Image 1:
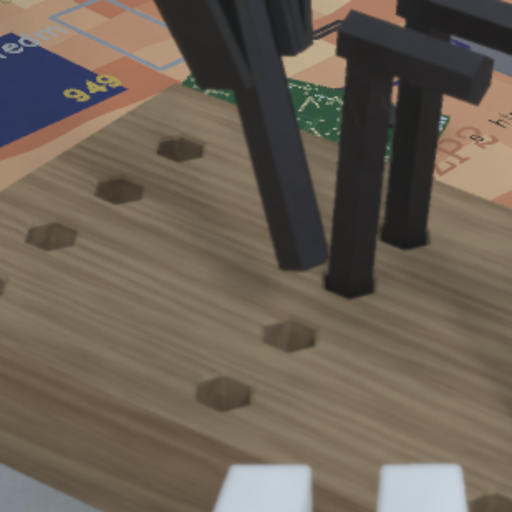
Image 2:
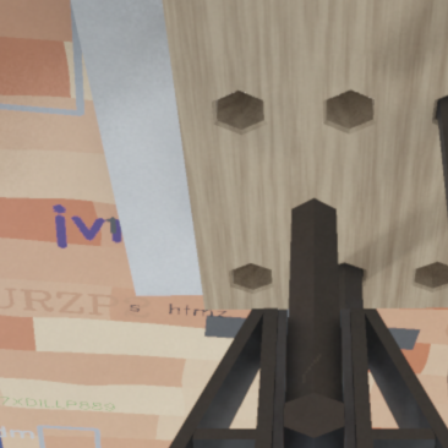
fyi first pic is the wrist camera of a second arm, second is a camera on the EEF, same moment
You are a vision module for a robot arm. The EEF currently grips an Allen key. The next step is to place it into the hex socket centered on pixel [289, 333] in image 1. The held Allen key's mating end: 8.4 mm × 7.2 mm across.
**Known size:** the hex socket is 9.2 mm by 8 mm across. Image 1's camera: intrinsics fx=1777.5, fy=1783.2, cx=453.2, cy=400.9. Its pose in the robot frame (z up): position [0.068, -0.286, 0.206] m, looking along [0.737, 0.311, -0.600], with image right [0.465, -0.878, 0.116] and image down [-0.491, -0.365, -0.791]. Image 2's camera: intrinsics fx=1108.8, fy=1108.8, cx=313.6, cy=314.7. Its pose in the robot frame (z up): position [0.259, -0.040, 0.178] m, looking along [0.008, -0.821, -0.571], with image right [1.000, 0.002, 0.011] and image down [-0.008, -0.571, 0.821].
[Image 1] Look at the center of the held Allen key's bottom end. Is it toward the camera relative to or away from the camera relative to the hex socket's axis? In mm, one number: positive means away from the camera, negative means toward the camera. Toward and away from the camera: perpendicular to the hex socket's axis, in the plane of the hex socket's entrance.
-8.0

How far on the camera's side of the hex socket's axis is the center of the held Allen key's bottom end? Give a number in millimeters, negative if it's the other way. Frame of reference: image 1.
8.0

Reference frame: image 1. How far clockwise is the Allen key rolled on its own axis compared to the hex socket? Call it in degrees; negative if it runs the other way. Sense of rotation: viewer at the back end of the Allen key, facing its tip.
0

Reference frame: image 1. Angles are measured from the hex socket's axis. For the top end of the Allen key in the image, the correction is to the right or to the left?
right

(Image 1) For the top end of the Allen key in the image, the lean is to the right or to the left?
left

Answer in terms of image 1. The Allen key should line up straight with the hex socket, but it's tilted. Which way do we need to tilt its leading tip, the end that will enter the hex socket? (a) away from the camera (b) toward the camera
a

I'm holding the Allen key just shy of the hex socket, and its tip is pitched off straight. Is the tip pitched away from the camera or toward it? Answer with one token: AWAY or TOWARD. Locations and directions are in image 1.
TOWARD

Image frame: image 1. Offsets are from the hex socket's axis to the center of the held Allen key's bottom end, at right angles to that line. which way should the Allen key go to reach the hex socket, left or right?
left

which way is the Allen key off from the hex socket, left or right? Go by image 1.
right

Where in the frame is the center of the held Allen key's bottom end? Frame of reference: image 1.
[304, 261]

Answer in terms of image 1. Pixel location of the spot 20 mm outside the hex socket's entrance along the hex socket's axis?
[297, 224]

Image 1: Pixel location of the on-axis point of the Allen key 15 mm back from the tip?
[280, 167]

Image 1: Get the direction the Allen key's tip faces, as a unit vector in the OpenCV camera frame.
[0.19, 0.86, 0.47]

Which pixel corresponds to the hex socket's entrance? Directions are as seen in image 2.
[350, 112]

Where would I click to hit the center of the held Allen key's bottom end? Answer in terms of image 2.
[314, 218]

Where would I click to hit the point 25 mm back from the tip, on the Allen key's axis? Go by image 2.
[314, 308]

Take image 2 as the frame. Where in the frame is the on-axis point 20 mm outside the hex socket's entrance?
[354, 203]

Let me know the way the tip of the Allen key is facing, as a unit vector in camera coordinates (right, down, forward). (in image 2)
[0.00, -0.58, 0.81]

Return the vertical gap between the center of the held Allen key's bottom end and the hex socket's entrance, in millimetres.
18.7 mm

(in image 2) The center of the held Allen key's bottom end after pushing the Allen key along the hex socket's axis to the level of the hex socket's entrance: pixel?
[312, 134]

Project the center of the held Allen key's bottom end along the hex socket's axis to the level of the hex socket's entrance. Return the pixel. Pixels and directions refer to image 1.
[296, 364]

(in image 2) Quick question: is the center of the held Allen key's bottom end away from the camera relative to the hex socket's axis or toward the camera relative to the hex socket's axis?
Away
